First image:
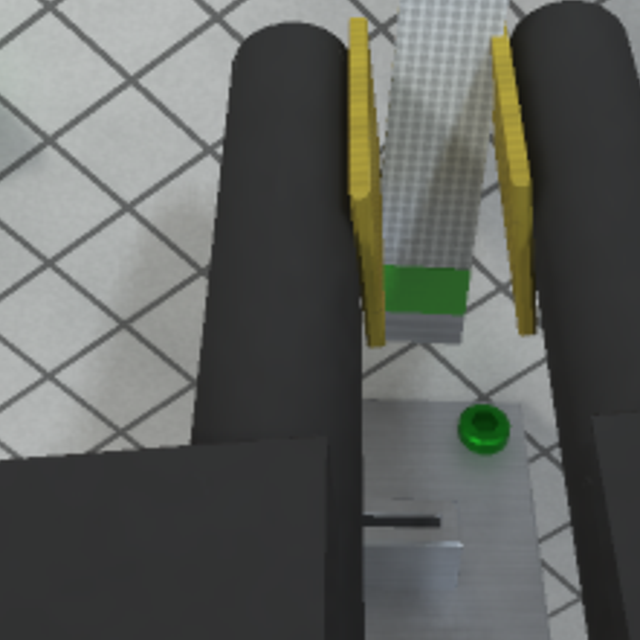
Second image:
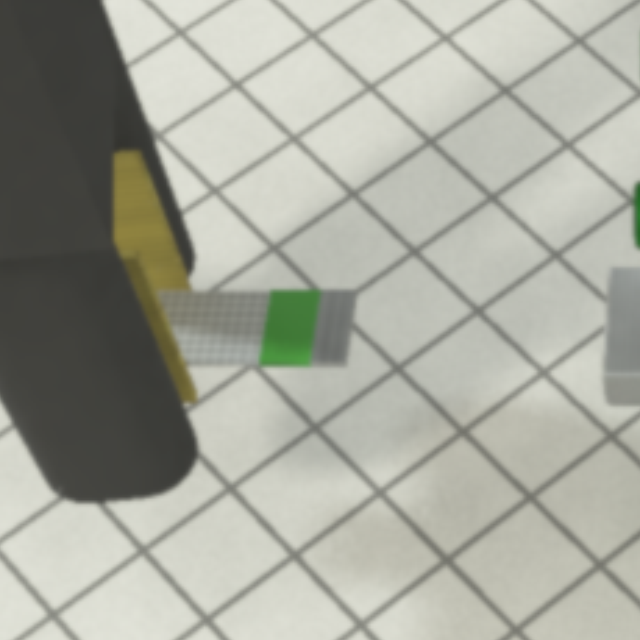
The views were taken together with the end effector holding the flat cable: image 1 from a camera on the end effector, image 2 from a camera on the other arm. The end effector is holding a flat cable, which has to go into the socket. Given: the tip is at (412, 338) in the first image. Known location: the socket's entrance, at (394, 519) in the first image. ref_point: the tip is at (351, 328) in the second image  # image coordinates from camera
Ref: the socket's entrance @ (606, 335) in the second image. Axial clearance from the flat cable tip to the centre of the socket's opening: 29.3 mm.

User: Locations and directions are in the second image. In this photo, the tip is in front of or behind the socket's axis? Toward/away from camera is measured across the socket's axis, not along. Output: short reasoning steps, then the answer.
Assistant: The second image: tip at (351, 328), socket at (606, 335)
The first image: tip at (412, 338), socket at (394, 519)
Let g be the gap along the axis, d the offset away from the second image's camera, and s the offset downward in the second image
s ≈ -0.8 mm
In the second image it looks 29.3 mm out along the axis: 1.0 g - 0.09 d = 29.3
In the first image it looks 17.3 mm out along the axis: 0.63 g + 0.67 d + 0.4 s = 17.3
Solving: g = 29.2 mm, d = -1.2 mm
Answer: In front
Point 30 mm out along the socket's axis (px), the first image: (414, 323)
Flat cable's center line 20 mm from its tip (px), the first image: (431, 186)
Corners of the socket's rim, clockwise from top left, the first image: (348, 513), (440, 515), (441, 526), (348, 523)
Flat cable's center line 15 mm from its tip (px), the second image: (223, 327)
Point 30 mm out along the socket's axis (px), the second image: (347, 334)
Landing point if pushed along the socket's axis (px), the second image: (605, 329)
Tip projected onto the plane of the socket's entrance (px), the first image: (393, 531)
